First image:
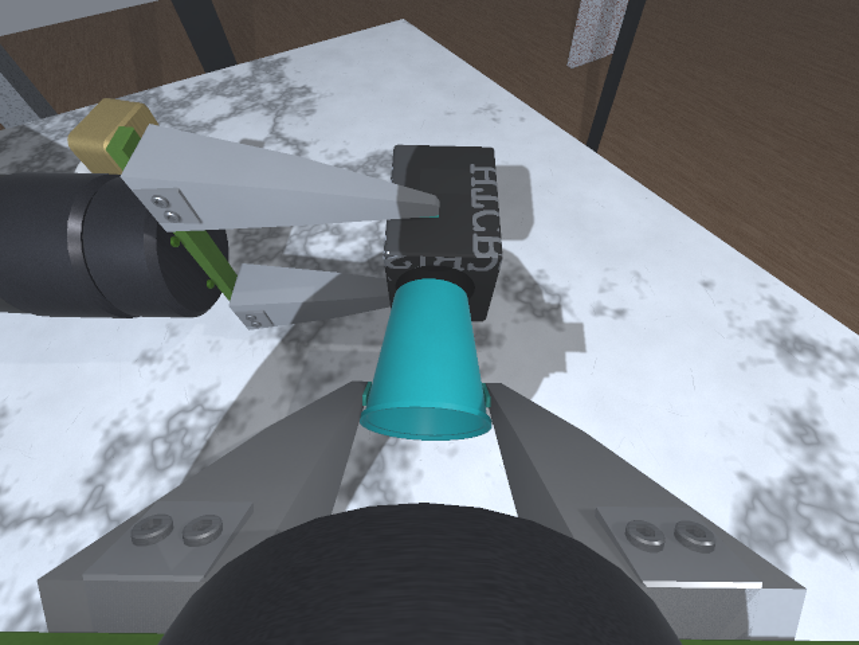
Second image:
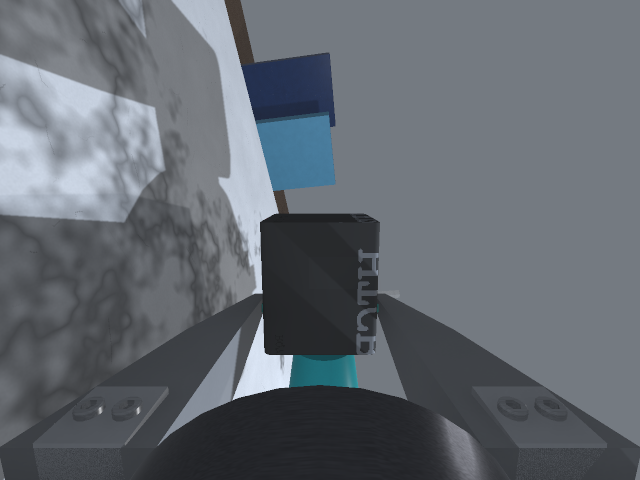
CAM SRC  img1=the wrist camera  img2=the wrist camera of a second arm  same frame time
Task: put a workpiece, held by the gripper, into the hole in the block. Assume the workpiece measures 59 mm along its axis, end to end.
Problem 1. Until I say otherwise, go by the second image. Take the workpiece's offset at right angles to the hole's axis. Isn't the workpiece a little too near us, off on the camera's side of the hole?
Yes
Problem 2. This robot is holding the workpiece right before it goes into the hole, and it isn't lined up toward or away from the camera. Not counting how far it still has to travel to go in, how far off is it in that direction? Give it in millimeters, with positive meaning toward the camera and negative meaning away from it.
+1.7 mm
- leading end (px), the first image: (431, 299)
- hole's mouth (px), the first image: (435, 289)
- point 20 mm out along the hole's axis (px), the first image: (434, 326)
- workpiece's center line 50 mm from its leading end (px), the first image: (426, 404)
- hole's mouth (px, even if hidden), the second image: (325, 334)
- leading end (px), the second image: (323, 344)
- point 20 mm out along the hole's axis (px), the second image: (325, 366)
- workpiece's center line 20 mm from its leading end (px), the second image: (323, 376)
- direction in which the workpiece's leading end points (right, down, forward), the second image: [0.00, -0.99, -0.16]
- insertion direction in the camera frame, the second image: [0.00, -0.99, -0.17]
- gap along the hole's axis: 5.3 mm
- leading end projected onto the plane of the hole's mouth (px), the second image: (323, 336)
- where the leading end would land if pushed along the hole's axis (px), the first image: (431, 290)
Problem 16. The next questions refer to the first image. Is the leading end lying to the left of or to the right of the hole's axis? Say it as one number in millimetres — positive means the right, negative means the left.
-1.7
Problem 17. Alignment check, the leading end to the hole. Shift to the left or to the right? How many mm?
right, 1.7 mm
